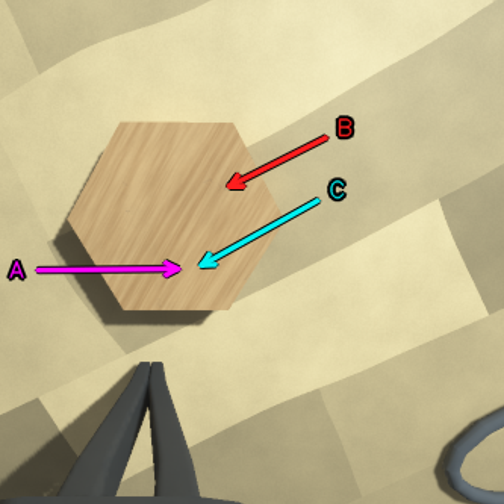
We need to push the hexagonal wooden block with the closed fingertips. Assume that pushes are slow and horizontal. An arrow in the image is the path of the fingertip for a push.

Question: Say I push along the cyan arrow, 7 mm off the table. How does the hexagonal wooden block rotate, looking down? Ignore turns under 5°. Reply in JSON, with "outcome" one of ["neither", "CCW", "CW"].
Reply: {"outcome": "CW"}
